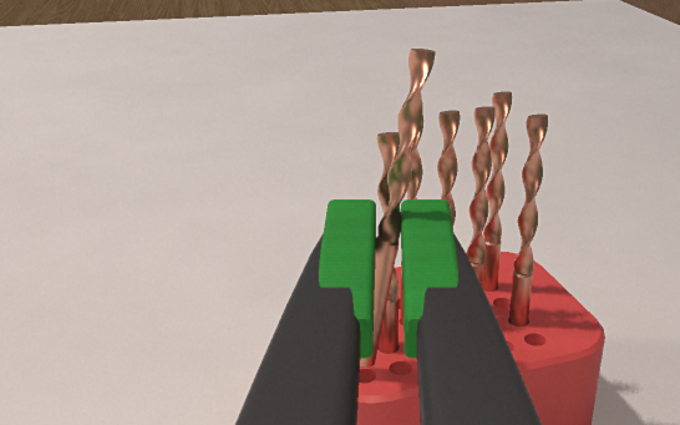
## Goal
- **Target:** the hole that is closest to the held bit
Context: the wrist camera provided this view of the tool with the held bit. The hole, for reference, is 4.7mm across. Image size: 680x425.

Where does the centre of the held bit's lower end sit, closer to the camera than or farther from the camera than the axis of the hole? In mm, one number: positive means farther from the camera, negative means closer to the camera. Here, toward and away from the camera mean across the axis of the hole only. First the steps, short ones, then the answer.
Leading end at (364, 362), hole at (364, 375)
Gap along the axis ≈ 2.8 mm
Pushed straight in, it lands at (364, 373)
Its miss has a component of 2.3 px farther from the camera
Scale that way ≈ 3.06 px/mm
Offset = 2.3 / 3.06 = 0.8 mm
So: +0.8
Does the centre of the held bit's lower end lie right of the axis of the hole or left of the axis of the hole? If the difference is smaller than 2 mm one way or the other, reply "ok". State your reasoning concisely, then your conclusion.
Leading end at (364, 362), hole at (364, 375)
Gap along the axis ≈ 2.8 mm
Pushed straight in, it lands at (364, 373)
Its miss has a component of 0.0 px left
Scale that way ≈ 4.92 px/mm
Offset = 0.0 / 4.92 = 0.0 mm
So: ok
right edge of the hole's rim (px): (376, 375)
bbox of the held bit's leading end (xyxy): [356, 357, 372, 367]
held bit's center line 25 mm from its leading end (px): (384, 256)
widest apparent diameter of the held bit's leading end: 17 px
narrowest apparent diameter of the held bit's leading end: 10 px
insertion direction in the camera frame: [0.00, 0.88, 0.47]
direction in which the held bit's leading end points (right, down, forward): [-0.16, 0.87, 0.47]
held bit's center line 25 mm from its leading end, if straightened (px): (362, 254)
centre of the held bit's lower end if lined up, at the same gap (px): (364, 364)
